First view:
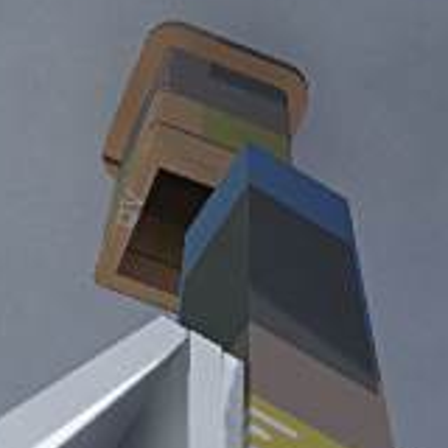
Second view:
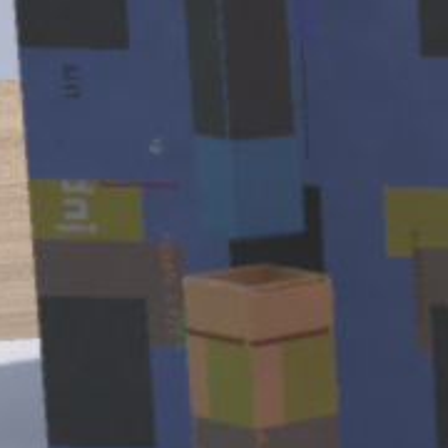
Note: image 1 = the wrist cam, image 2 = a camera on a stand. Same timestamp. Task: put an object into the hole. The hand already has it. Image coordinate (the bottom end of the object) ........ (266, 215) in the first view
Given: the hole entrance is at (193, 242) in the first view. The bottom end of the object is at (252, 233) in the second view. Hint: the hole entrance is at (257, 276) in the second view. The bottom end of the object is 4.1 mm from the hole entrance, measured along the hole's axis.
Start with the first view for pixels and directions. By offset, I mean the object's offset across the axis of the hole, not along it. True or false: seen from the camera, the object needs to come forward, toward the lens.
False
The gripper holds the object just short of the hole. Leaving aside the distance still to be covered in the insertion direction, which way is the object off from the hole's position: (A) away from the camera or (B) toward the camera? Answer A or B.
B
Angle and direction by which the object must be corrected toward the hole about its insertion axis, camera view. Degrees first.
10° counterclockwise
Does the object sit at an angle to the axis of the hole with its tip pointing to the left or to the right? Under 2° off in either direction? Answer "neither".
neither
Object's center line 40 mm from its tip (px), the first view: (274, 424)
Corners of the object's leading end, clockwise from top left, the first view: (250, 147), (337, 199), (282, 281), (196, 230)
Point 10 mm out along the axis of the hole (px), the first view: (189, 285)
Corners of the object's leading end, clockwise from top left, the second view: (207, 233), (266, 226), (298, 234), (238, 241)
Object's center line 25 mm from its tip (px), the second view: (238, 30)
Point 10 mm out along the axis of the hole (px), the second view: (252, 195)
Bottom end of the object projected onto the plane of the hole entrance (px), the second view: (254, 266)
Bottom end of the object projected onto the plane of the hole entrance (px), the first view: (266, 199)
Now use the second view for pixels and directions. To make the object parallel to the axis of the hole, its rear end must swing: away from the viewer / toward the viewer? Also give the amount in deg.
Toward, 1°
